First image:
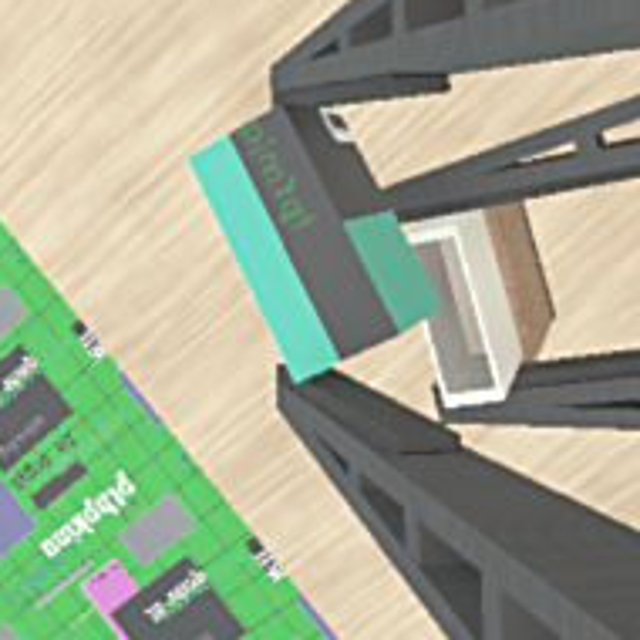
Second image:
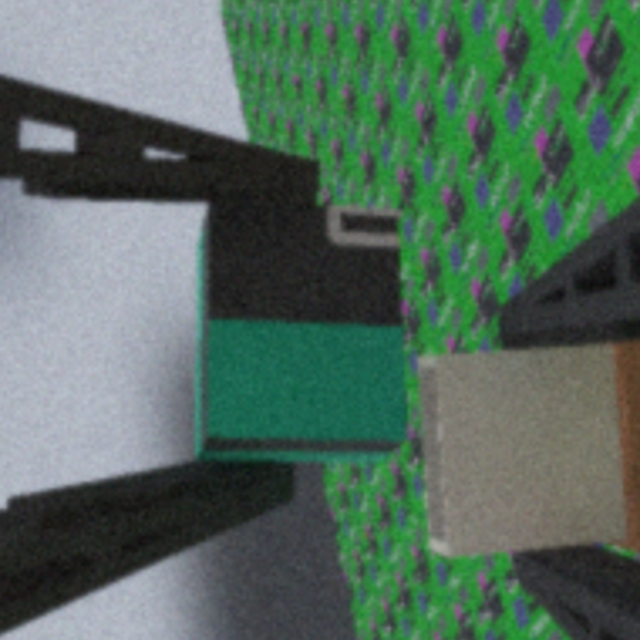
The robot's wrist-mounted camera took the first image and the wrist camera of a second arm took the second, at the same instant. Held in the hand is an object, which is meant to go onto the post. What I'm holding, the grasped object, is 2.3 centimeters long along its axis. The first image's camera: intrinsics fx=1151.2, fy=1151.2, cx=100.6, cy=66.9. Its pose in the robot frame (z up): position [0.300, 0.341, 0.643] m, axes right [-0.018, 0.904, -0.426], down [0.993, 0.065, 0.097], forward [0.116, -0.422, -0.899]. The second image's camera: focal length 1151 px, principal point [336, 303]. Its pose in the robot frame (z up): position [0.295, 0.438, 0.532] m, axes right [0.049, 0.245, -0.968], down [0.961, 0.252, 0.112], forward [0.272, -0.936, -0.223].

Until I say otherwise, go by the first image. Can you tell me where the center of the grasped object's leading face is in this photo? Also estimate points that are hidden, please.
[344, 227]

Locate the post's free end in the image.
[450, 316]

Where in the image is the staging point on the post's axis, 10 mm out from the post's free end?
[436, 334]

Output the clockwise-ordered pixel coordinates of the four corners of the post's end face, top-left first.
[398, 235], [455, 224], [503, 398], [445, 406]

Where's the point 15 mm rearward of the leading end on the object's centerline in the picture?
[309, 236]

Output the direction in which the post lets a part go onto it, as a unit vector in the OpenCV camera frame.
[0.44, -0.03, 0.90]

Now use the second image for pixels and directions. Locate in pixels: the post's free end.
[432, 453]

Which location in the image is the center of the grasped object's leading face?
[389, 337]

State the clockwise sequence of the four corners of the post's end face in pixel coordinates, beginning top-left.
[417, 356], [435, 354], [449, 557], [429, 548]

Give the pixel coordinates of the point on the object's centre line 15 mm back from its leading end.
[269, 332]

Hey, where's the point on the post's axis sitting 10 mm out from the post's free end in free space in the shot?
[347, 460]

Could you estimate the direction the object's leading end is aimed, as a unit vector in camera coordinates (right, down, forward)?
[0.98, 0.04, 0.21]

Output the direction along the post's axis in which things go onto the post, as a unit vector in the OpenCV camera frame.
[0.97, -0.05, 0.22]

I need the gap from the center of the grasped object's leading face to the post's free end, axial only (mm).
1.5 mm

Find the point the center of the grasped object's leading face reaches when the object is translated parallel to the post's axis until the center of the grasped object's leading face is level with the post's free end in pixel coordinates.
[401, 337]

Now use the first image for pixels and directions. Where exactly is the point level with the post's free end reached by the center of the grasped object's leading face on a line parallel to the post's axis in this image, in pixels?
[347, 226]

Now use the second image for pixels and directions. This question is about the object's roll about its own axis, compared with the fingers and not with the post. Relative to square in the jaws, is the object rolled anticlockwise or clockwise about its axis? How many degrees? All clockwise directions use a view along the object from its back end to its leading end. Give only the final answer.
Anticlockwise, 27°

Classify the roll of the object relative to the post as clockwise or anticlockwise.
Anticlockwise

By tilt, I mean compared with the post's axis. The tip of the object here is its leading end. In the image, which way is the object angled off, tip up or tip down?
Tip down

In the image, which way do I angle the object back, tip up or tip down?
Tip up

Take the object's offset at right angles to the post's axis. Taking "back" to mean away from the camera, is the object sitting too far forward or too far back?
too far back

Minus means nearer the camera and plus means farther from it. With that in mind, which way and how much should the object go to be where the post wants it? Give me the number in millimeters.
-9.7 mm

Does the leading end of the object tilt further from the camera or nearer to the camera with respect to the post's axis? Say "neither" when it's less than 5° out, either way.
neither

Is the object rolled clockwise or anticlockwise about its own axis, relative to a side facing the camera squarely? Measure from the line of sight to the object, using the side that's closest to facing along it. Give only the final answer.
Anticlockwise
